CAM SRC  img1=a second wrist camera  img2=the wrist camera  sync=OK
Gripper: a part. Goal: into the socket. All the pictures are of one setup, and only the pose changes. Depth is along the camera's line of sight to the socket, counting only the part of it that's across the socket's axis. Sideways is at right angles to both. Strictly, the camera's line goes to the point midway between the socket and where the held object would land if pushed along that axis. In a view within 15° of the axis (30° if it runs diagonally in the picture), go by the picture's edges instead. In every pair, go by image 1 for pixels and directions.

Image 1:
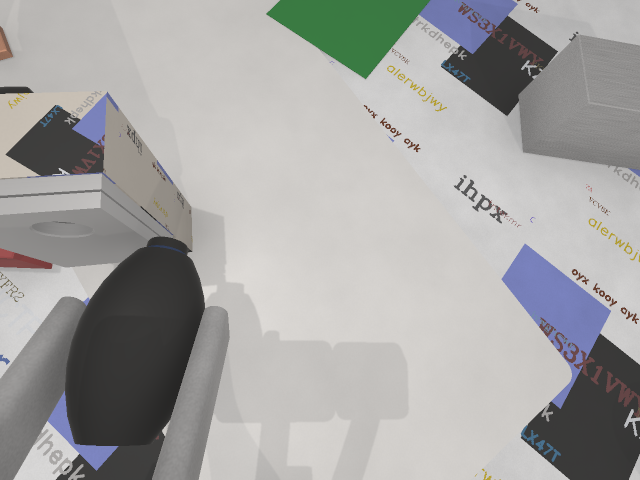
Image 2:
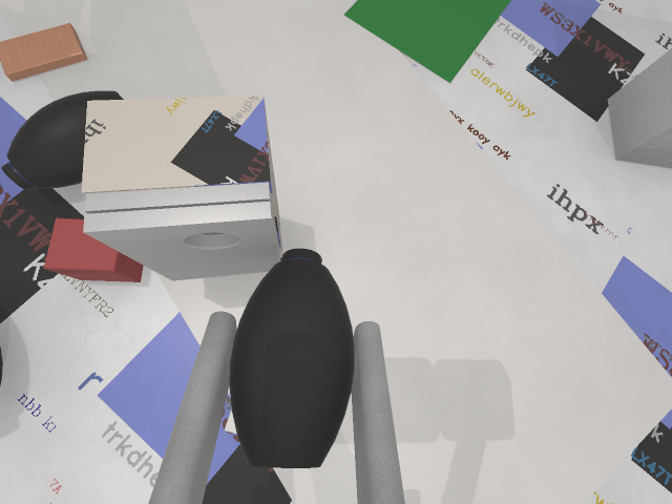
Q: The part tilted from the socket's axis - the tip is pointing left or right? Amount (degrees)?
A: Right, 14 degrees
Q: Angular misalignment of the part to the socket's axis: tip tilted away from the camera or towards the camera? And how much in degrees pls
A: Away, 7 degrees
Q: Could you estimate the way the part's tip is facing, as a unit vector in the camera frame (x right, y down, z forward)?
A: [0.03, -0.88, 0.47]

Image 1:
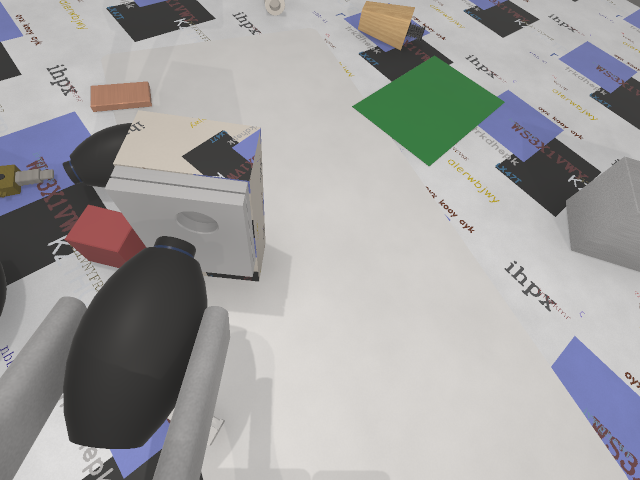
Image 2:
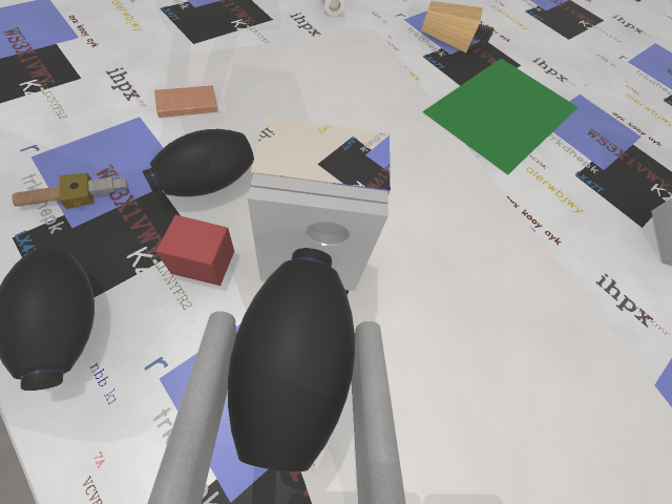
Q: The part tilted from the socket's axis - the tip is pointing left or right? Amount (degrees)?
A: Right, 2 degrees
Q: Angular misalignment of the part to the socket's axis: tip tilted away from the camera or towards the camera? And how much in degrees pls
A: Towards, 6 degrees
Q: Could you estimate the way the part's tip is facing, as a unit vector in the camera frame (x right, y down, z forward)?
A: [0.14, -0.90, 0.41]

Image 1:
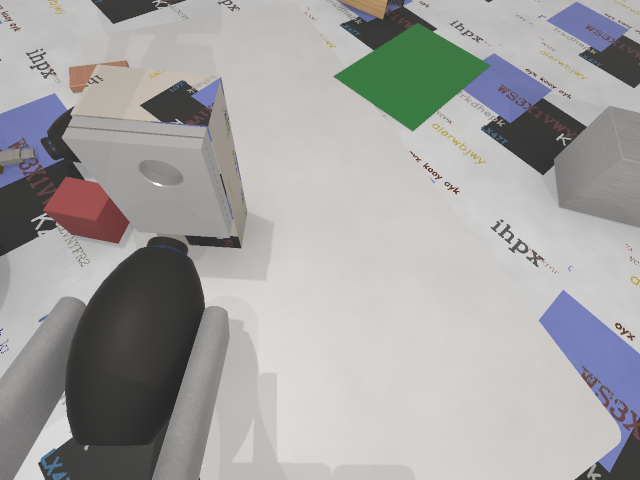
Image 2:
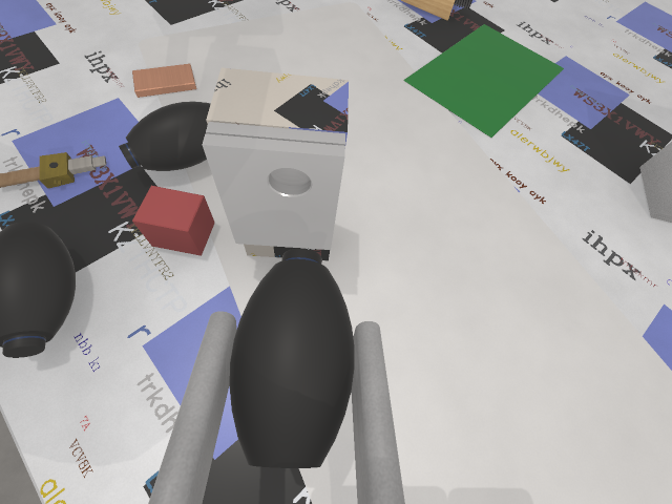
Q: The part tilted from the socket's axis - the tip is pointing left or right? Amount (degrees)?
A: 0 degrees
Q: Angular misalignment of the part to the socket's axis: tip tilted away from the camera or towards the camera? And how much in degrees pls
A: 0 degrees
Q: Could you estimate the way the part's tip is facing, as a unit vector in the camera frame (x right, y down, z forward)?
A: [0.03, -0.88, 0.47]

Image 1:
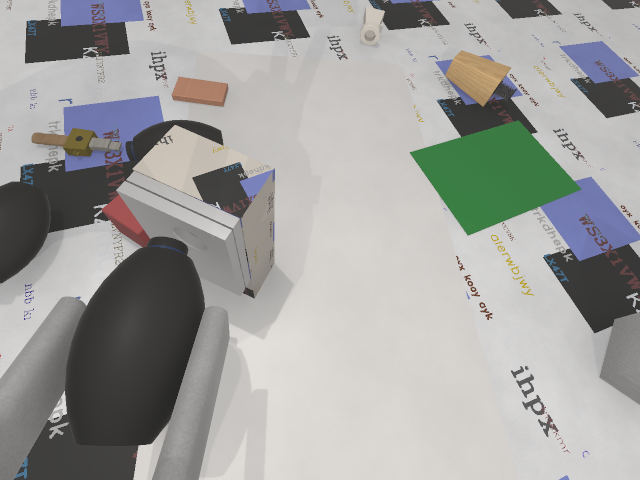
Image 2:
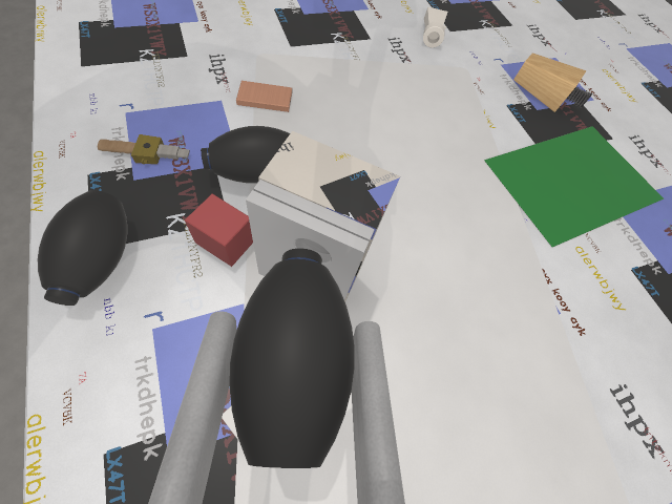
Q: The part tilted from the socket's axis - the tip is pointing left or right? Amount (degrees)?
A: Left, 19 degrees
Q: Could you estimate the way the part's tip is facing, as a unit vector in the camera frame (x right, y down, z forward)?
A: [0.03, -0.88, 0.47]

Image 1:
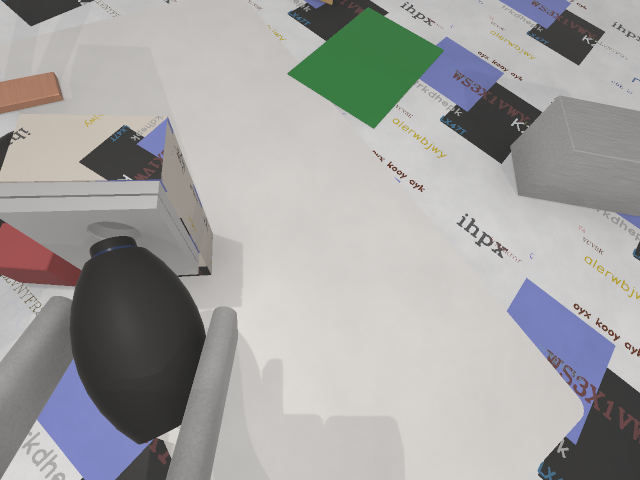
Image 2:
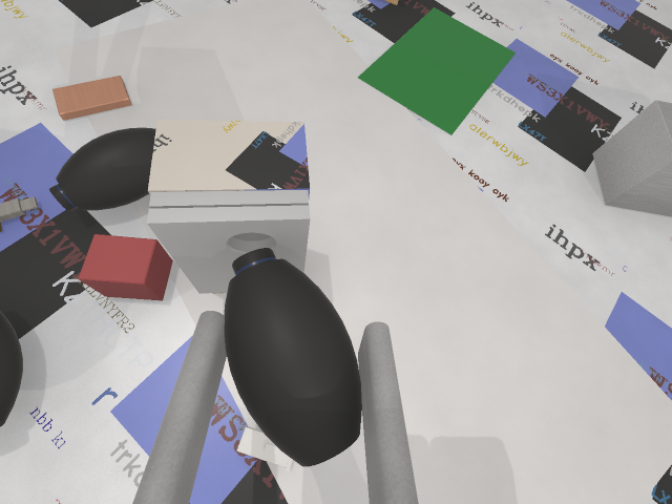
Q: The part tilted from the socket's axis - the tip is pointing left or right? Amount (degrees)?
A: Left, 22 degrees
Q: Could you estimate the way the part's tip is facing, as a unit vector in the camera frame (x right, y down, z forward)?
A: [-0.41, -0.89, 0.19]

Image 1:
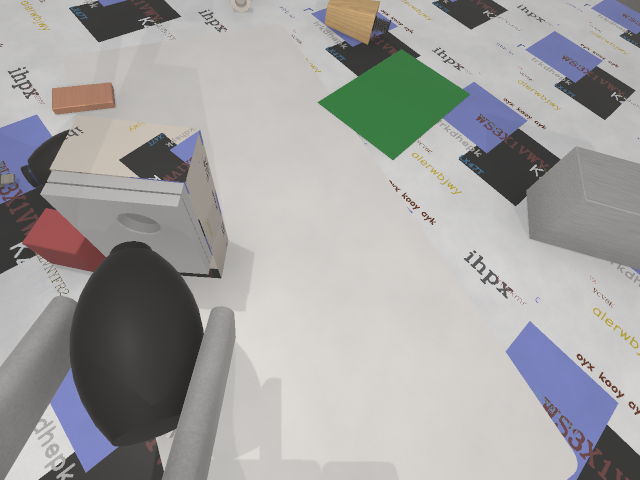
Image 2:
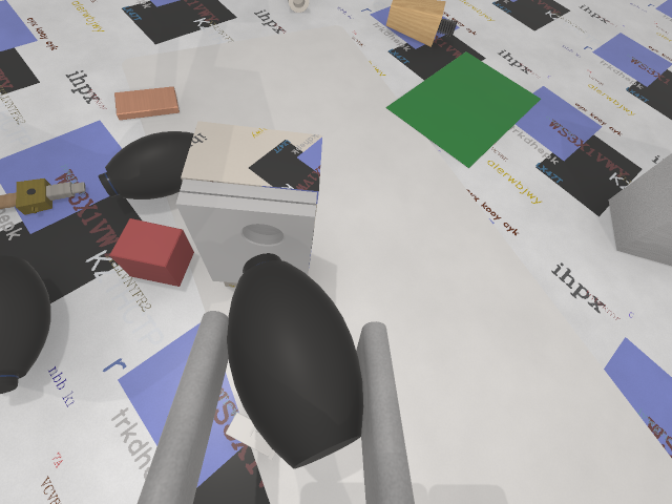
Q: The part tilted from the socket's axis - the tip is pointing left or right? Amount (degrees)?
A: Left, 17 degrees
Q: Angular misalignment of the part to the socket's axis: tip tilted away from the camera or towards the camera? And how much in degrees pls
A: Away, 18 degrees
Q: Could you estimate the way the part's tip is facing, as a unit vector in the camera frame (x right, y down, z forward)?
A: [-0.39, -0.77, 0.51]
